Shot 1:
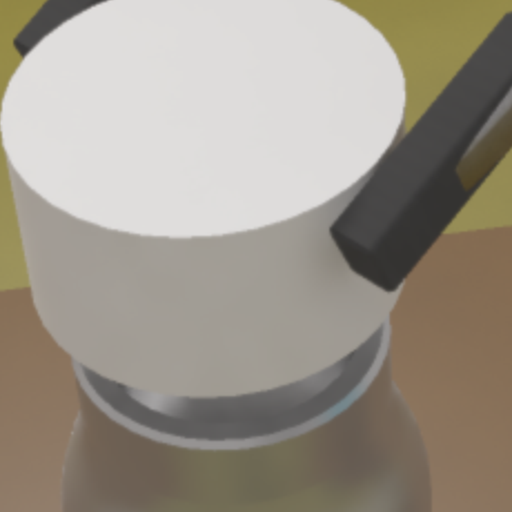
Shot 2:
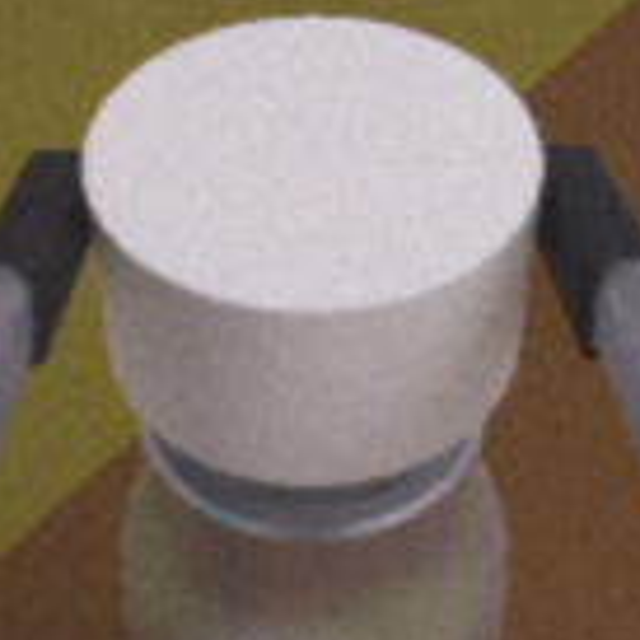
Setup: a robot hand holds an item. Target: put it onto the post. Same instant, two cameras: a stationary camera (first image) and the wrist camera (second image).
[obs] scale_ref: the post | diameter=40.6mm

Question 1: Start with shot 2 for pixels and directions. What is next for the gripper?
It's lined up and straight, so push it straight on.
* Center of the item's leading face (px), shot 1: [217, 261]
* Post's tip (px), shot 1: [228, 325]
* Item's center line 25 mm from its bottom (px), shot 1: [201, 102]
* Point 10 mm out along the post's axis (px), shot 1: [222, 268]
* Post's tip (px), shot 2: [312, 391]
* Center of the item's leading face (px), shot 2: [314, 321]
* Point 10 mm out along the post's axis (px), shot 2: [311, 332]
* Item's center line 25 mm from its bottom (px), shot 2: [313, 150]
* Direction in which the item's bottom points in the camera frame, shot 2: [-0.01, 0.76, 0.64]
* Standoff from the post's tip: 11.3 mm
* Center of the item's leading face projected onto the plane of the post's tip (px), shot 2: [314, 388]
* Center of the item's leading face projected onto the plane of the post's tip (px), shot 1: [224, 326]
